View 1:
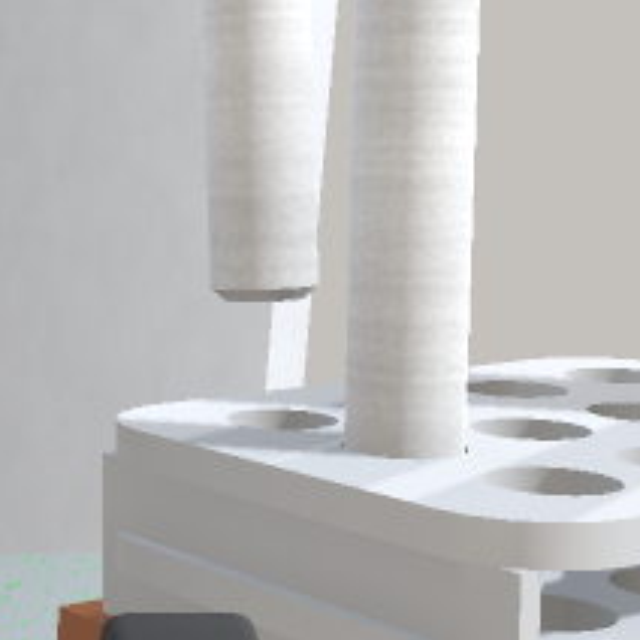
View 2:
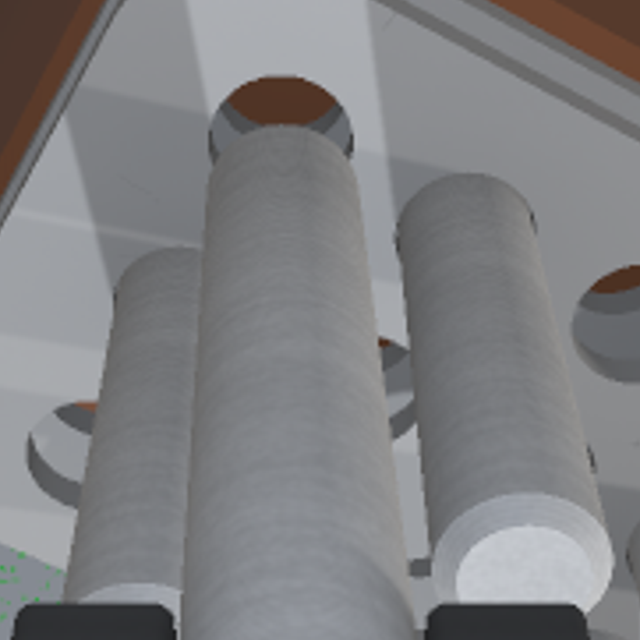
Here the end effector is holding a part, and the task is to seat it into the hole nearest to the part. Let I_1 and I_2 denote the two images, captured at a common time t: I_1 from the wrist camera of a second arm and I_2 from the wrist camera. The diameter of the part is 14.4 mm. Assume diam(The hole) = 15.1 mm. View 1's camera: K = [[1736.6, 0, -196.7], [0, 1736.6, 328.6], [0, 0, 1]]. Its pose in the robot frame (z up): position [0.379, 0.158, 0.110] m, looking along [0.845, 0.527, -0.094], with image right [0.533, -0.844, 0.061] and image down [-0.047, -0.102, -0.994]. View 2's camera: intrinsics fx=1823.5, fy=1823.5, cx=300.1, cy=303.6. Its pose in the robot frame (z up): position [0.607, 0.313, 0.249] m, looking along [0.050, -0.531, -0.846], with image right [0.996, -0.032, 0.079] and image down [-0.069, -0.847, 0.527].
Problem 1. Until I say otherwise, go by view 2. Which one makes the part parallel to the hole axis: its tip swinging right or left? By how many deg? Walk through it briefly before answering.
Tip at [282, 188]
50 mm back along its center line: [291, 462]
If it were straight, that would be at [276, 495]
The difference has a component of 14.4 px right
At about 14.12 px/mm, that's 14.4 / 14.12 = 1.0 mm
Its tail end leans asin(1.0 / 50) = 1° that way, so its tip points left
Final answer: Right, 1°

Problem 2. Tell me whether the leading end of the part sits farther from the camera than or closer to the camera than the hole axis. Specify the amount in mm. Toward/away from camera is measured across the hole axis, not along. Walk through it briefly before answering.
View 2: tip at [282, 188], hole at [280, 143]
View 1: tip at [264, 298], hole at [280, 419]
Let g be the gap along the axis, d the offset away from view 2's camera, and s the offset to the right in view 2
s ≈ 0.3 mm
In view 2 it looks 4.3 mm out along the axis: 0.41 g + 0.91 d = 4.3
In view 1 it looks 16.4 mm out along the axis: 0.98 g - 0.06 d + 0.17 s = 16.4
Solving: g = 16.5 mm, d = -2.7 mm
Final answer: Closer, 2.7 mm

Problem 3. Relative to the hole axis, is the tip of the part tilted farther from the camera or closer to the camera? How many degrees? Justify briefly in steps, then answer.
If it were straight, the part would be seen about 26° from end-on
It's seen about 23° from end-on
Its tail end leans 26 - 23 = 3° closer to the camera, so its tip points farther from the camera
Final answer: Farther, 3°

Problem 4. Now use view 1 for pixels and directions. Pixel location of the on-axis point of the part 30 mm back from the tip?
[257, 78]

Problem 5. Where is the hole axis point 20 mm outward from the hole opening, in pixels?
[283, 274]

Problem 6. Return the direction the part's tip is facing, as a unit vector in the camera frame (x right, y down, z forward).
[0.05, 0.99, 0.08]

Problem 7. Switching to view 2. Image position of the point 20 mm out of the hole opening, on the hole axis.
[278, 231]

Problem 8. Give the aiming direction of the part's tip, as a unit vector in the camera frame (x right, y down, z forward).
[-0.02, -0.44, 0.90]

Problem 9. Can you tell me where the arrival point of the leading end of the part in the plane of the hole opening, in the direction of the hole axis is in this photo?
[283, 119]

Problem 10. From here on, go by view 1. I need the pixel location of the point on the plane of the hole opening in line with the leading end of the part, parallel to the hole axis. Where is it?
[262, 417]

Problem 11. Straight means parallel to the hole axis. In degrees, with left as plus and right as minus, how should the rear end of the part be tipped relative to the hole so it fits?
-3°

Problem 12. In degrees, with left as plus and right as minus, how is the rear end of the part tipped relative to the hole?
+3°
